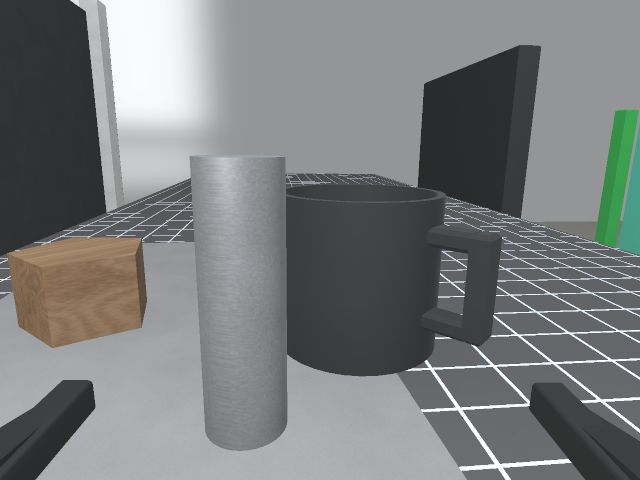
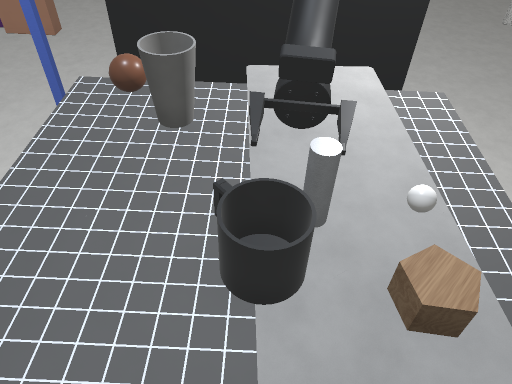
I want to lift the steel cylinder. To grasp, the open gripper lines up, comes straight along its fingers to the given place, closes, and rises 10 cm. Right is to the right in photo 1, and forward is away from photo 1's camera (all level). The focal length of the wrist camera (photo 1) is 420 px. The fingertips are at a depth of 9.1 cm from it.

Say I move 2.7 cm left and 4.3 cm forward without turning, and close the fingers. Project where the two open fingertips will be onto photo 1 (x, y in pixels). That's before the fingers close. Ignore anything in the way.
[81, 314] and [378, 316]

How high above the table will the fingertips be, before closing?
4.9 cm

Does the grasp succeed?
No.

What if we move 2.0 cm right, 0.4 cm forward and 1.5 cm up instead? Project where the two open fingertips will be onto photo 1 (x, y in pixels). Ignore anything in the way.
[190, 324] and [622, 327]

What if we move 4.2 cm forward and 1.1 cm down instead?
[167, 349] and [461, 351]

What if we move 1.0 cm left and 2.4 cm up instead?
[34, 288] and [496, 291]

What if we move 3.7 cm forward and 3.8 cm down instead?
[167, 432] and [460, 433]

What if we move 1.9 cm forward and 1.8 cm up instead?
[127, 286] and [501, 289]
